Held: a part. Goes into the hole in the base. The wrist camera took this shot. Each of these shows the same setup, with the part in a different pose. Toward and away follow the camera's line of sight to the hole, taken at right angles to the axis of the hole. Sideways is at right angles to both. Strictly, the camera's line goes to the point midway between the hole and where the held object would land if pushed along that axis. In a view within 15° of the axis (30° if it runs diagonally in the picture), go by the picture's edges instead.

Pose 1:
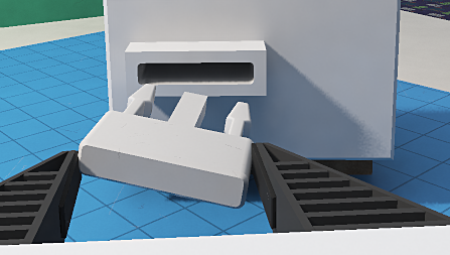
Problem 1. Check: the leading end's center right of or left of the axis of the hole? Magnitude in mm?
right, 1.2 mm

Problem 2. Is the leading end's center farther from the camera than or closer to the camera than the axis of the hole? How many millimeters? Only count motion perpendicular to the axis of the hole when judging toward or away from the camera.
farther, 6.1 mm

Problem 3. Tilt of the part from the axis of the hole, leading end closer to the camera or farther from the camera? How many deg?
closer, 1°
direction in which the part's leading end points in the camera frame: [0.19, -0.21, 0.96]

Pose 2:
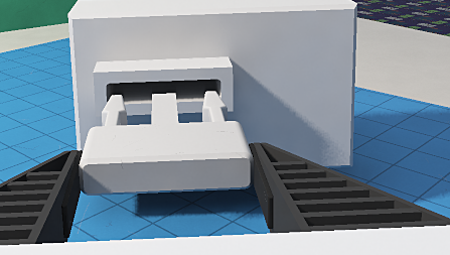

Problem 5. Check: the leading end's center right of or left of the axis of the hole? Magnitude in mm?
0.0 mm

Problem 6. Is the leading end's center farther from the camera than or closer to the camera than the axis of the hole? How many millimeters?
0.0 mm

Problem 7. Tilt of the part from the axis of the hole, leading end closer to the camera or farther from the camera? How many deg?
0°
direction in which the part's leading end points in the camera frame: [-0.03, -0.21, 0.98]

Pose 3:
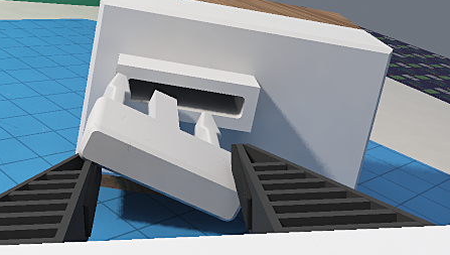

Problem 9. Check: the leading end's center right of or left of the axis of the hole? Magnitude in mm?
left, 7.3 mm
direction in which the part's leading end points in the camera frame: [-0.03, -0.21, 0.98]

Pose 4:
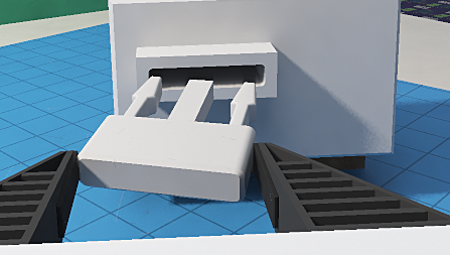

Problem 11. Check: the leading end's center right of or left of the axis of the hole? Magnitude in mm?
left, 2.3 mm

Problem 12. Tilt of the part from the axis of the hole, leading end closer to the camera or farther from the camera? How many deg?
closer, 3°
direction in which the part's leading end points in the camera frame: [0.25, -0.32, 0.92]

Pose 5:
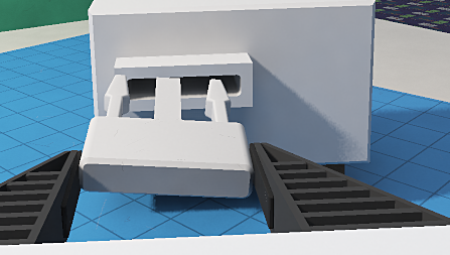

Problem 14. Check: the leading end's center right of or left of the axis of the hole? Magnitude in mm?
left, 5.0 mm

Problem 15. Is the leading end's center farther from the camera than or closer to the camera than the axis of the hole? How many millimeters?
closer, 4.8 mm

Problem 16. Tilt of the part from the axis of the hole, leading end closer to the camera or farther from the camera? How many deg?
closer, 7°
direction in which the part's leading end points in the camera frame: [-0.01, -0.33, 0.94]

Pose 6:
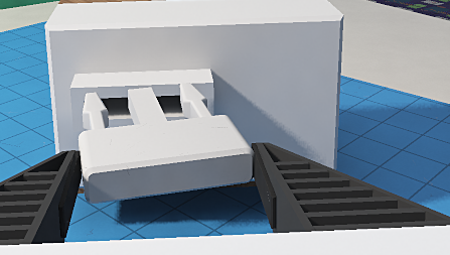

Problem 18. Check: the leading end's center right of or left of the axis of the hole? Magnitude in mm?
left, 1.2 mm

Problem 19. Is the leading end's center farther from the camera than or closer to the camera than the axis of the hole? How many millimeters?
closer, 5.6 mm

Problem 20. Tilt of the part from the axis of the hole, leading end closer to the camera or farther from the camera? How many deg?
farther, 1°
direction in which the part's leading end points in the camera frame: [-0.21, -0.25, 0.95]

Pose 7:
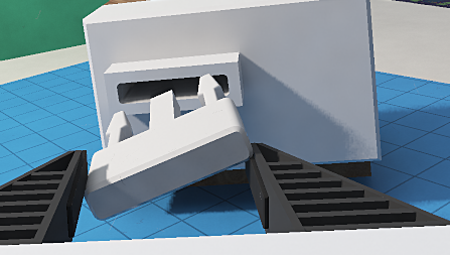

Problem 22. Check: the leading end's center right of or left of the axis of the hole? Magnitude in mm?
left, 0.2 mm

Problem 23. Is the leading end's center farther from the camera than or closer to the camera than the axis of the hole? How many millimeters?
closer, 0.3 mm
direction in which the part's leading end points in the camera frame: [-0.03, -0.21, 0.98]

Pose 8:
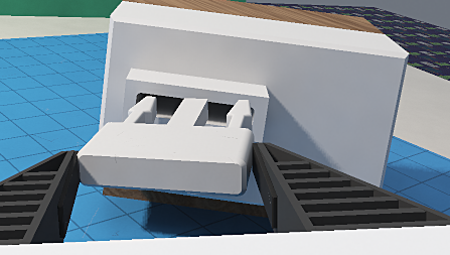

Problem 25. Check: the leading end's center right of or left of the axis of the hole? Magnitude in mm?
right, 0.6 mm

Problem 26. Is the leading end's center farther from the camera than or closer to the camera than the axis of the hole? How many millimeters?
closer, 2.5 mm

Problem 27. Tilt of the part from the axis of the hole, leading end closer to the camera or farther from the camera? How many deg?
farther, 1°
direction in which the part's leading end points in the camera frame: [0.21, -0.17, 0.96]
